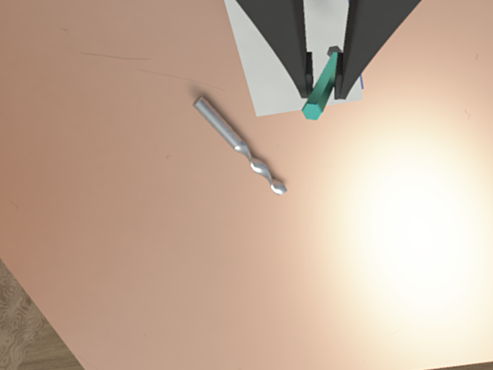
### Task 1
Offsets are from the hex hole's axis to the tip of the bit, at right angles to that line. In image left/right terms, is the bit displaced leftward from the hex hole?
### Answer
No
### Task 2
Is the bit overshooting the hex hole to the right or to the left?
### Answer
right
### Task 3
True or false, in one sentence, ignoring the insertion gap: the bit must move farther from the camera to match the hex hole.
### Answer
True, it must move farther from the camera.
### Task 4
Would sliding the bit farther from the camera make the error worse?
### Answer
No
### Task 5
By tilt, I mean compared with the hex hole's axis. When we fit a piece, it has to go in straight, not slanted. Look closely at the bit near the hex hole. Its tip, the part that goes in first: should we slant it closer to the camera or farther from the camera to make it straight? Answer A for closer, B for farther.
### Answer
A
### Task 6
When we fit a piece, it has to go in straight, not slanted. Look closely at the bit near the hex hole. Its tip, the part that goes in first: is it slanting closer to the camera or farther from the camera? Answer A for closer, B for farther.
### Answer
B
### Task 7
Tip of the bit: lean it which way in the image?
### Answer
Left
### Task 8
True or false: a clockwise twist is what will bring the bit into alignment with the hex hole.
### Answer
False
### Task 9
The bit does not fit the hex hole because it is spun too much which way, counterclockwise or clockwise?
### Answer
clockwise
